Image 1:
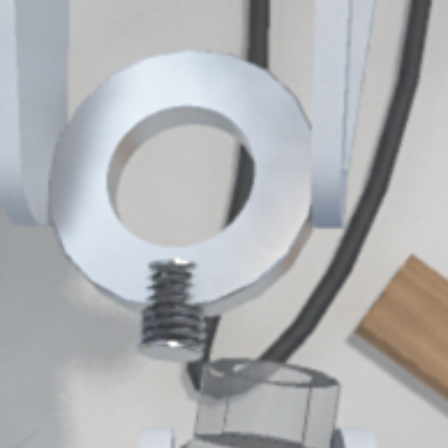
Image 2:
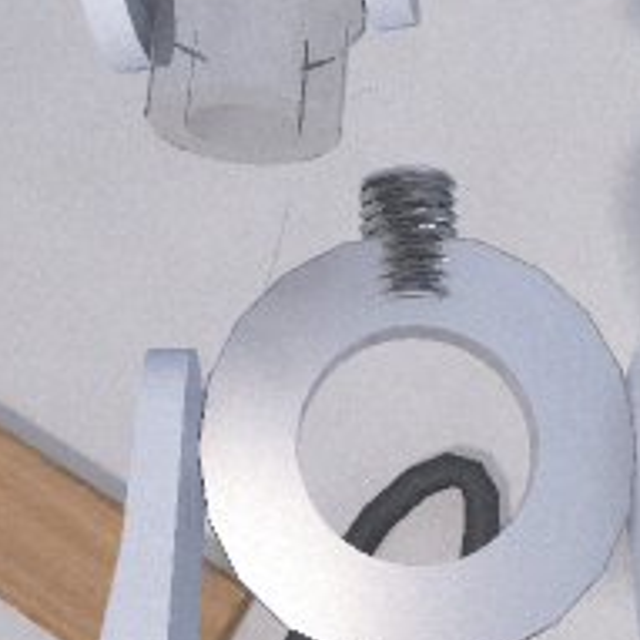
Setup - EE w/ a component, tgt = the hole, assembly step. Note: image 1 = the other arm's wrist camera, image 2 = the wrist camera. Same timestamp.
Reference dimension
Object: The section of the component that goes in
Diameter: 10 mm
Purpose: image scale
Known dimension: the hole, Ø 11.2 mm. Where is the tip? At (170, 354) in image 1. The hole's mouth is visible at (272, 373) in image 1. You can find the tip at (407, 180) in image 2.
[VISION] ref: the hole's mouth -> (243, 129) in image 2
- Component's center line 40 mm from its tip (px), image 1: (189, 103)
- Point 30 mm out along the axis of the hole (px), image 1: (303, 167)
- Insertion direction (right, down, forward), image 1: [-0.15, 0.98, -0.12]
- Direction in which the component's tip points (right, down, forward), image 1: [-0.07, 0.98, -0.18]
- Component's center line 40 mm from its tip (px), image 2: (420, 588)
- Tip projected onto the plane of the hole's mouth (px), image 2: (408, 162)
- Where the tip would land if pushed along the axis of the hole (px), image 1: (168, 367)
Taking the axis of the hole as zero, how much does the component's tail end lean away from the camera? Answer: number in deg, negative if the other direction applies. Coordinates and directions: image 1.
3
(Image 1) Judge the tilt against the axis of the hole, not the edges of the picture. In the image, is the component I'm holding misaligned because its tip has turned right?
Yes
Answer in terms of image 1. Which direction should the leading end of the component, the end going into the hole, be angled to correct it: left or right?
left
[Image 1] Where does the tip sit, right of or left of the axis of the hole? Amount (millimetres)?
Left, 14.8 mm
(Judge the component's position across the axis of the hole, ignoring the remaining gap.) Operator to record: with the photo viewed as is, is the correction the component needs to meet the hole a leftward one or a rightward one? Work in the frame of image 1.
Rightward
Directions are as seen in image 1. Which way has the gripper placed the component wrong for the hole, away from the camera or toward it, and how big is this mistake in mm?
Away from the camera, 8.5 mm.
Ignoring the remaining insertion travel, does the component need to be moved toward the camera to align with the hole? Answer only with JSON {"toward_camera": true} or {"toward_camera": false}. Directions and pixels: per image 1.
{"toward_camera": true}
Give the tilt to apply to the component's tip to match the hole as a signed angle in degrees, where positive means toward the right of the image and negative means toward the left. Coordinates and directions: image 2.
+6°
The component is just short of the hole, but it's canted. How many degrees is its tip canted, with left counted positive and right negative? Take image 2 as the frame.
+6°
